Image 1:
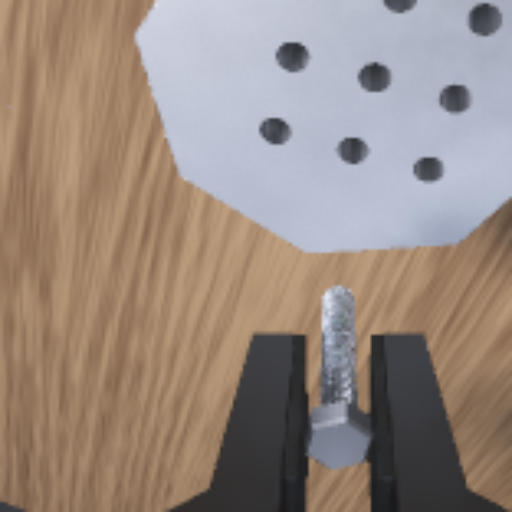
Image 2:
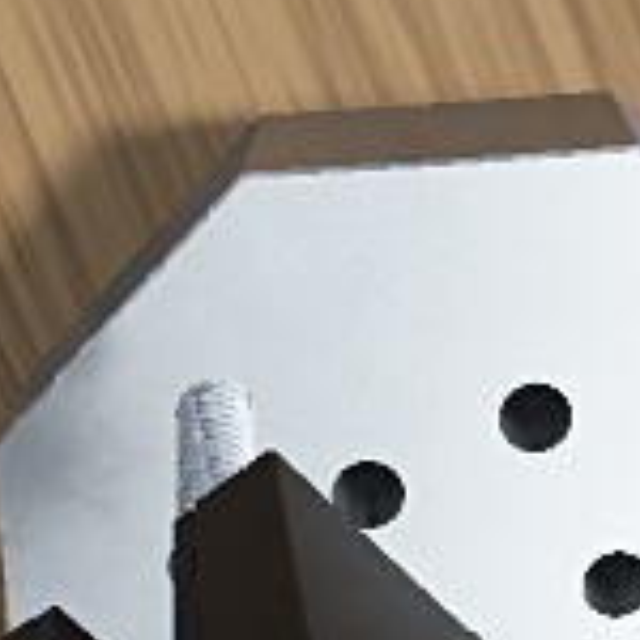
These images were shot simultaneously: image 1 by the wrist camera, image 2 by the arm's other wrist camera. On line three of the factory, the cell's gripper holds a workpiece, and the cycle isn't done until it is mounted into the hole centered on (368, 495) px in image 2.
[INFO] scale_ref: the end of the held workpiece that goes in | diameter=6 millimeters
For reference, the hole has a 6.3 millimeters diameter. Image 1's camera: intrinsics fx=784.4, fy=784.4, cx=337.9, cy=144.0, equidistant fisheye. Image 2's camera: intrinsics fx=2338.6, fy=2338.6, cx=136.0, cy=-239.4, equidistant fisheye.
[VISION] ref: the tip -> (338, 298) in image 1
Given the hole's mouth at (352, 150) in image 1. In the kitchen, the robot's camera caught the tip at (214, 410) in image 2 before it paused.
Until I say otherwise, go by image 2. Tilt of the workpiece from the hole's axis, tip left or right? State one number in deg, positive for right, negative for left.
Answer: -7
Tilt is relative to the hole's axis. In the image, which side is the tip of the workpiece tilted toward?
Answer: Left
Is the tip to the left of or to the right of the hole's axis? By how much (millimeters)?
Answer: 13.1 mm left
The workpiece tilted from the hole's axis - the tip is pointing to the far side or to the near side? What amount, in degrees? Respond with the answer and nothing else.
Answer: 14° to the near side
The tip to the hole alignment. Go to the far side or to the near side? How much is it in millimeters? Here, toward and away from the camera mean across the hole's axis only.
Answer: 13.2 mm to the far side
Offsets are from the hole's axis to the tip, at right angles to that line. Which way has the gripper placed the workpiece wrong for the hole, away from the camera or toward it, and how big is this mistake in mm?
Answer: Toward the camera, 13.2 mm.
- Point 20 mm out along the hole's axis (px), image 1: (343, 214)
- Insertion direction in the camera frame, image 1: [0.09, -0.56, 0.82]
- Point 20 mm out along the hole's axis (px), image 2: (364, 579)
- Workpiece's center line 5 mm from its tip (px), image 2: (216, 446)
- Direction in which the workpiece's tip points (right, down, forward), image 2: [0.01, -0.29, 0.96]
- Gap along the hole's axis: 22.8 mm
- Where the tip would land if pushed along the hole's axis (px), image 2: (235, 330)
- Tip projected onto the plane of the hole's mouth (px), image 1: (348, 222)
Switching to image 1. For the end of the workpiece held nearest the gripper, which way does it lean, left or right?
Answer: right
